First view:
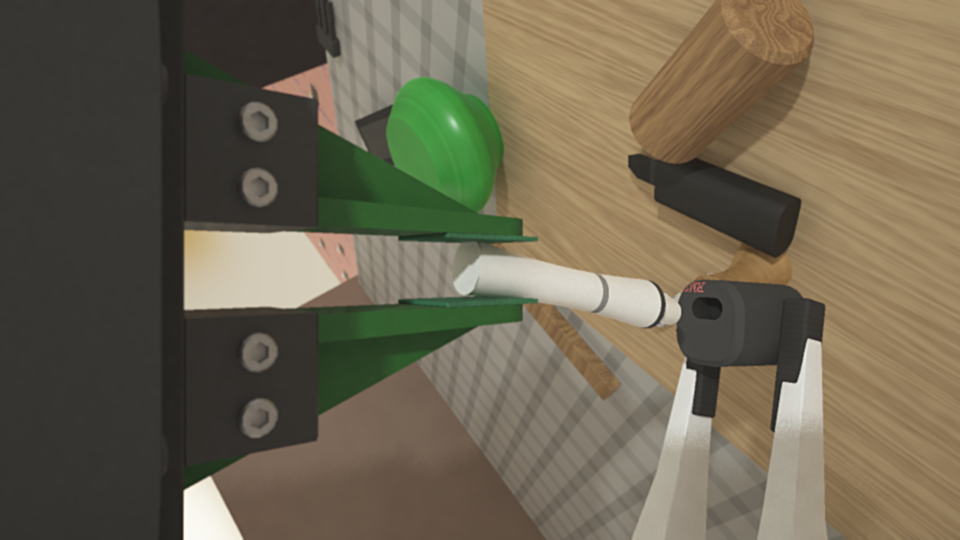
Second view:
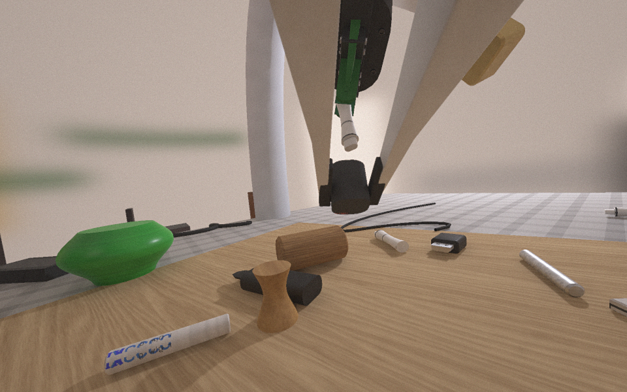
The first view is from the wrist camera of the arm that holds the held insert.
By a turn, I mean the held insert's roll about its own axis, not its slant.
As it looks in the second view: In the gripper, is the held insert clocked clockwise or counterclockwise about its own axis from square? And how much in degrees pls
counterclockwise, 29°

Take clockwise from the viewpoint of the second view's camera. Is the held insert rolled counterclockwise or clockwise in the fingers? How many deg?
counterclockwise, 29°
